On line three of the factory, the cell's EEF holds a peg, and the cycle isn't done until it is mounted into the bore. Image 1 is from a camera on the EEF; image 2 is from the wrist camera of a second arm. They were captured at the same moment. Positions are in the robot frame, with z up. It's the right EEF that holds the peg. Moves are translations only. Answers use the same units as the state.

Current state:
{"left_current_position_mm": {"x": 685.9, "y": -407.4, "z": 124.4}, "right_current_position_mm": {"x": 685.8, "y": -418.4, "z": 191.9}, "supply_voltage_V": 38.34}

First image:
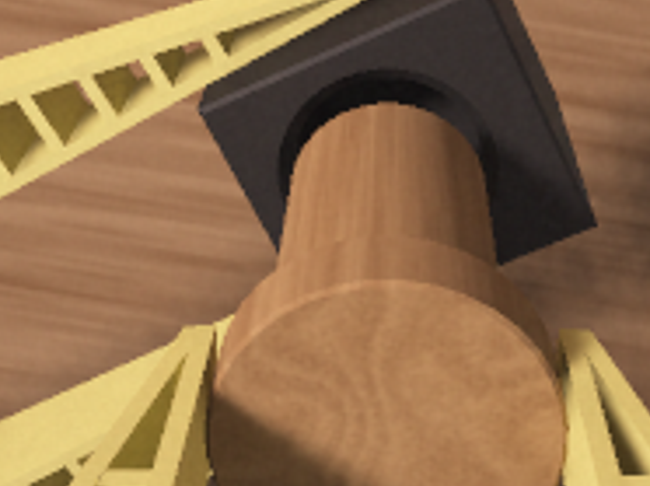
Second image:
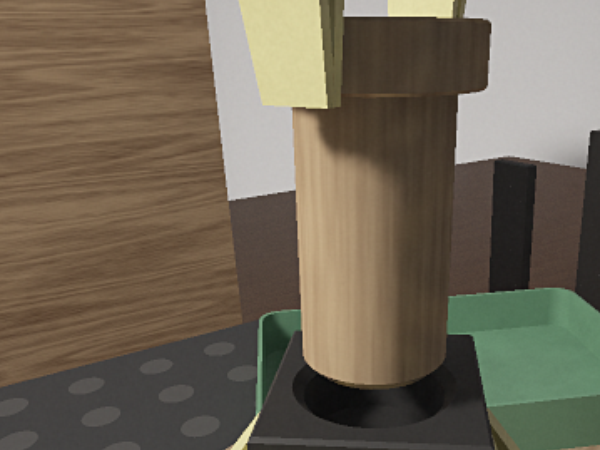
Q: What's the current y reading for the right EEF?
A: -418.4
